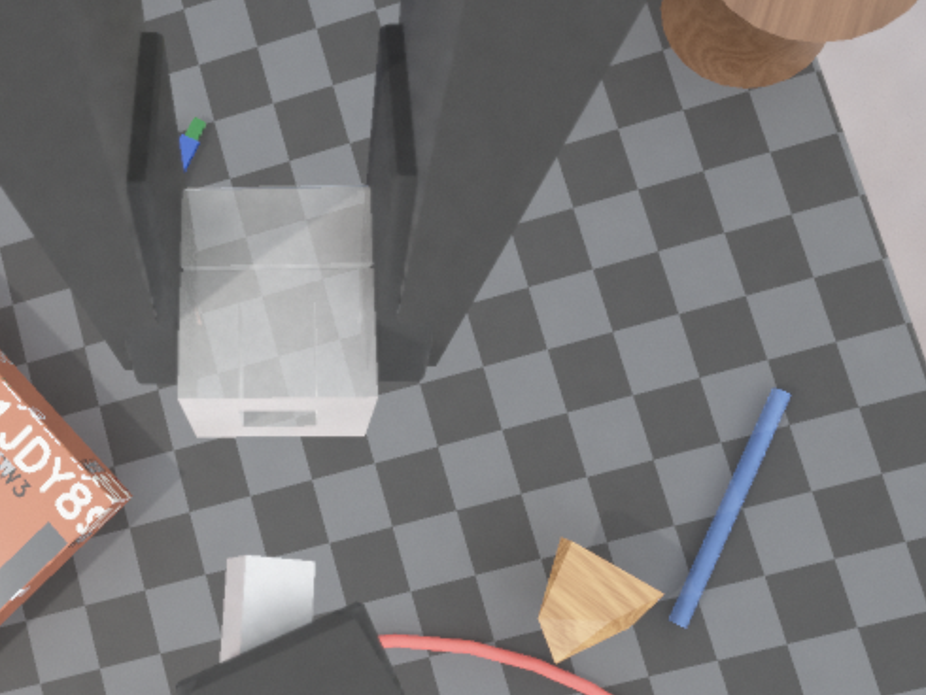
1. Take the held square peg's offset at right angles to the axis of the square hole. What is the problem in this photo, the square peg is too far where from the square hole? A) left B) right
A
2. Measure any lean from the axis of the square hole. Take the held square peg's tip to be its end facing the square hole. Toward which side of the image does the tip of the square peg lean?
Right
